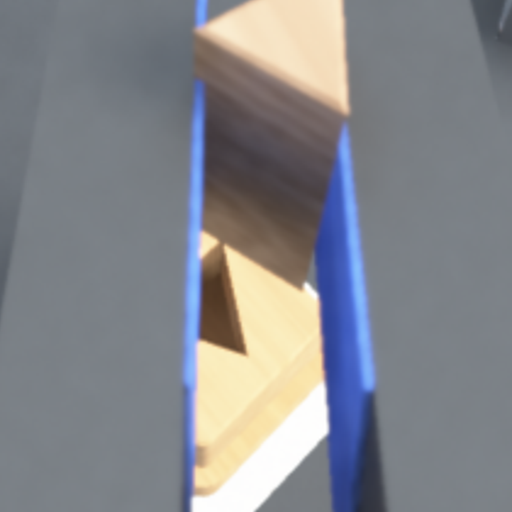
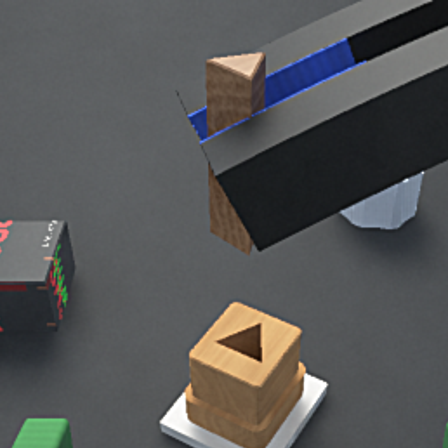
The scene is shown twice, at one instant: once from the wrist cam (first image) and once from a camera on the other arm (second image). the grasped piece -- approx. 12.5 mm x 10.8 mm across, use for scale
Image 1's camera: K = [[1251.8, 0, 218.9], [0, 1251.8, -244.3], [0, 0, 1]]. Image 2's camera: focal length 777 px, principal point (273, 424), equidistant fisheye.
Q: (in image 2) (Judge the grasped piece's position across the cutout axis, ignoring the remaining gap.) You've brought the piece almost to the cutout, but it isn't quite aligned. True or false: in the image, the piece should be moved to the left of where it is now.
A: False

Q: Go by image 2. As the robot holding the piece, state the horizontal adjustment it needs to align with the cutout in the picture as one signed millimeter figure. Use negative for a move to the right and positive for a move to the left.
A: -2 mm

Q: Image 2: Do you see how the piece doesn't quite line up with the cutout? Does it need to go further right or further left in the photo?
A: It needs to go further right.

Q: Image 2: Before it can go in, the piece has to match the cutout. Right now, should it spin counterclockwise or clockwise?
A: counterclockwise

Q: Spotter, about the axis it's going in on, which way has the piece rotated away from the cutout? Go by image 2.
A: Clockwise

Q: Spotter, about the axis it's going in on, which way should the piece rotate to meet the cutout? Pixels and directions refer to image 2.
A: Counterclockwise

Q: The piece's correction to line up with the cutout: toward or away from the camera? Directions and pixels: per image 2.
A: Toward
